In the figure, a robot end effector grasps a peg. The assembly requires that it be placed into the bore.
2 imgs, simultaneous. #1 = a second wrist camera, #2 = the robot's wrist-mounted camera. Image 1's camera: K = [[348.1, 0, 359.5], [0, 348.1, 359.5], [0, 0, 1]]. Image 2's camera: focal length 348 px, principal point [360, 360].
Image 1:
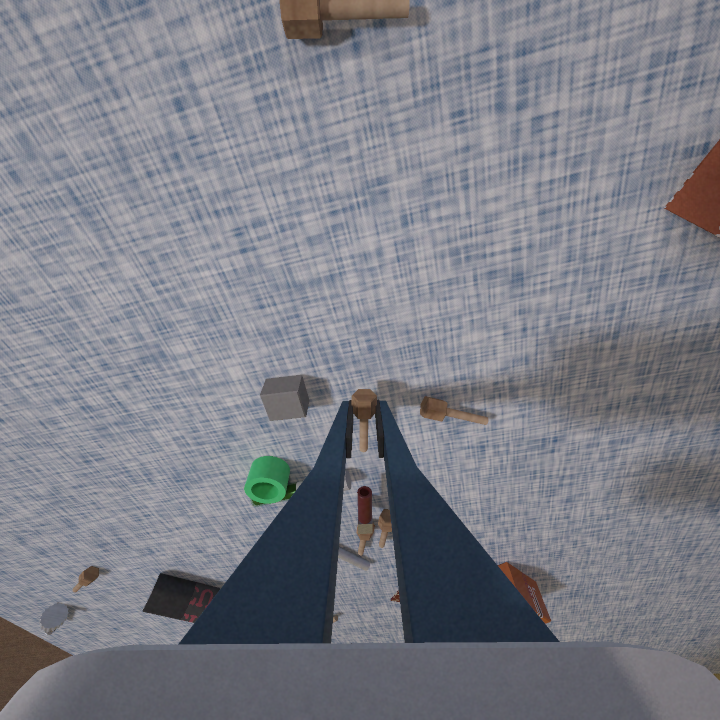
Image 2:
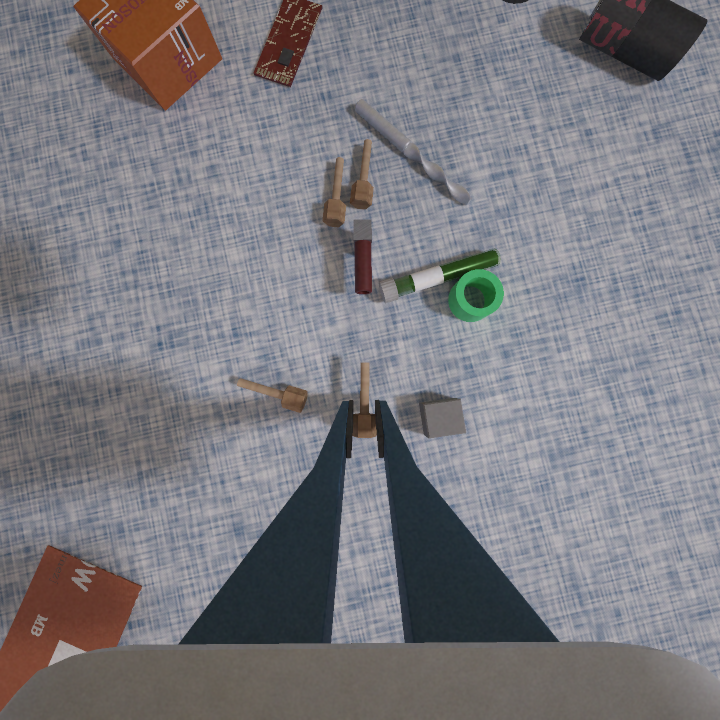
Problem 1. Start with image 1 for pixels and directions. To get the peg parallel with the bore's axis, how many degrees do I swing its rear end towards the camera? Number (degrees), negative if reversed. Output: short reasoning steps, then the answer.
Tip at [363, 449]
30 mm back along its center line: [364, 404]
If it were straight, that would be at [362, 405]
The difference has a component of 0.7 px farther from the camera
At about 1.38 px/mm, that's 0.7 / 1.38 = 0.5 mm
Its rear end leans asin(0.5 / 30) = 1° that way, so its tip points closer to the camera
Final answer: 1

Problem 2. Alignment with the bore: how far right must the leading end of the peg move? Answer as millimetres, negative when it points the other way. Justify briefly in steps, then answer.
Tip at [363, 449], bore at [364, 491]
Gap along the axis ≈ 34.8 mm
Pushed straight in, it lands at [364, 491]
Its miss has a component of 0.2 px left
Scale that way ≈ 1.73 px/mm
Offset = 0.2 / 1.73 = 0.1 mm
Final answer: 0.1
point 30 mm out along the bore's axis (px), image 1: [363, 456]
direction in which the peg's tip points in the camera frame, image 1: [0.00, 0.85, 0.53]
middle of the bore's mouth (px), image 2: [363, 292]
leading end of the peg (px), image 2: [364, 362]
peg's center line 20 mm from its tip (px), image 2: [364, 403]
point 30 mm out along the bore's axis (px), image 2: [364, 352]
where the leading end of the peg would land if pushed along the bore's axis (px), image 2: [363, 292]

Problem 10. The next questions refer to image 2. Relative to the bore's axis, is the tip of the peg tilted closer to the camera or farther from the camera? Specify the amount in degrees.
1 degree closer
